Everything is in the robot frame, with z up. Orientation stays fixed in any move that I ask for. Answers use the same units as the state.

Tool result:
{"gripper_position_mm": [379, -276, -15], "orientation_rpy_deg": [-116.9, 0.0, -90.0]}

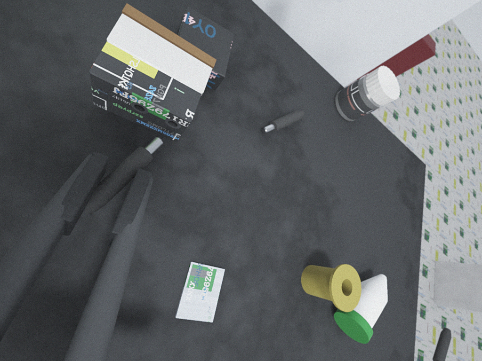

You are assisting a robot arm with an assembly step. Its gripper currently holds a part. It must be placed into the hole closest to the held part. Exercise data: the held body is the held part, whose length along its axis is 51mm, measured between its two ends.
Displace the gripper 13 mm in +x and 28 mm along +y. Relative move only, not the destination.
[13, 28, 0]
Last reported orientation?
[-116.9, 0.0, -90.0]
